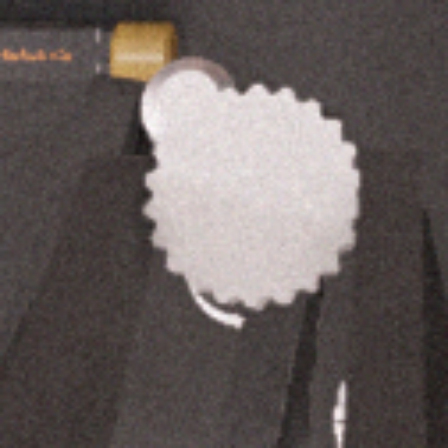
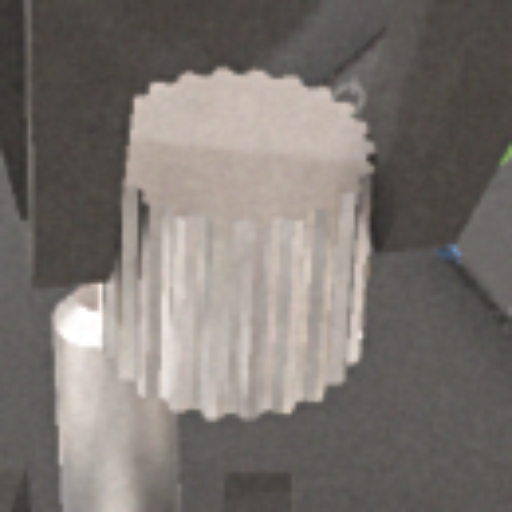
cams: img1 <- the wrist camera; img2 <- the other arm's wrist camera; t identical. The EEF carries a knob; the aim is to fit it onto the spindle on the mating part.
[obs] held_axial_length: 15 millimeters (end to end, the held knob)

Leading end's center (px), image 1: (261, 204)
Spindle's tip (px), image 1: (188, 99)
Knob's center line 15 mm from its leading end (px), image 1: (254, 194)
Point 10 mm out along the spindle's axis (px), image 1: (177, 71)
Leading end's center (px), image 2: (231, 332)
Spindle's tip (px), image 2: (113, 295)
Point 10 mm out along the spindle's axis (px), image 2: (108, 170)
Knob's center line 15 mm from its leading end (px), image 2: (239, 150)
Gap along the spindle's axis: 2.1 mm
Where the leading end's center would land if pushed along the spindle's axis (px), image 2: (232, 360)
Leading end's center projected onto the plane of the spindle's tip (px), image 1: (263, 209)

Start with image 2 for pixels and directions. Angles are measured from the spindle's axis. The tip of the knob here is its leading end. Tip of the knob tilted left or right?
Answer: Left

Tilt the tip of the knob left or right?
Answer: Right

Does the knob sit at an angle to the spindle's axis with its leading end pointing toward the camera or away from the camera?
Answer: Away

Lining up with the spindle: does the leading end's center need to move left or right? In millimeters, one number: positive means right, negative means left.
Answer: -8.1

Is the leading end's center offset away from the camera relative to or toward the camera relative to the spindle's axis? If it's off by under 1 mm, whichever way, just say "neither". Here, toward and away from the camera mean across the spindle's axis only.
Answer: Toward

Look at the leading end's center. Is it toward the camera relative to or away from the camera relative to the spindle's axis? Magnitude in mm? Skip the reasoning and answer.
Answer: Toward, 9.2 mm

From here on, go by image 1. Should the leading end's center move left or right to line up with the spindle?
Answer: Left

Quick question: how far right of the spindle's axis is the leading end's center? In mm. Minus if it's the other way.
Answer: 7.3
